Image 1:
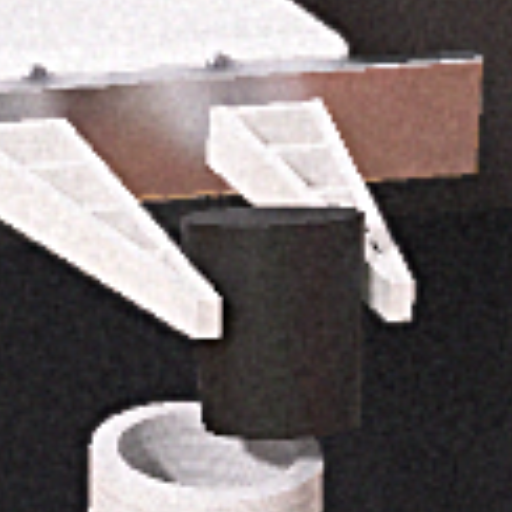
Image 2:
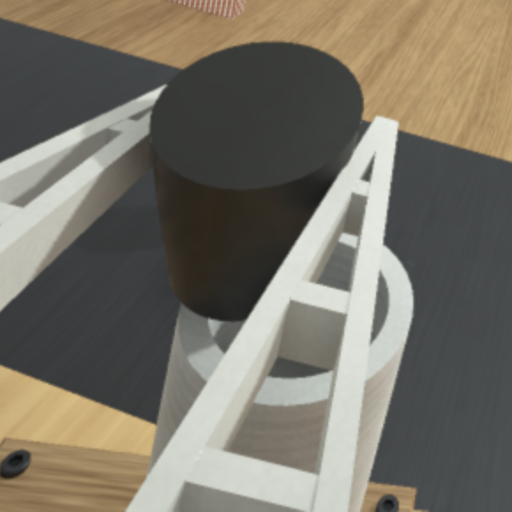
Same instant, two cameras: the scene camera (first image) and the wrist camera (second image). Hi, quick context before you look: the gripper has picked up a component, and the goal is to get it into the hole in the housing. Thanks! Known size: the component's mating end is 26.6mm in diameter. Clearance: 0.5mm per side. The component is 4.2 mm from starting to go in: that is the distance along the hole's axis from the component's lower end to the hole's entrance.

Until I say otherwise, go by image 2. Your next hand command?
Tilt the component's rear end 4 degrees right and 14 degrees away from the camera, pivoting on its bottom. Move the component 10 mm right and 6 mm toward the camera. Then push it straight in.
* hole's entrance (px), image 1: x=206, y=449
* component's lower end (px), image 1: x=281, y=424
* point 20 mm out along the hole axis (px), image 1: x=211, y=324
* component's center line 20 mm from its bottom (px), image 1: x=275, y=292
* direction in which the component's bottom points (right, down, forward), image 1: [0.04, 1.00, -0.05]
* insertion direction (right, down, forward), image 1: [-0.03, 0.98, 0.20]
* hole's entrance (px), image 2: x=303, y=299
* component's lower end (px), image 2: x=253, y=246
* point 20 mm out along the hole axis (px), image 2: x=328, y=192
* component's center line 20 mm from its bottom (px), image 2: x=259, y=162
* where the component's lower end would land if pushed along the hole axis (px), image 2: x=248, y=268
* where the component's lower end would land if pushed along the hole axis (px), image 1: x=280, y=450
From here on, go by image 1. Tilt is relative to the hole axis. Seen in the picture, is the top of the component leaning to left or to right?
left
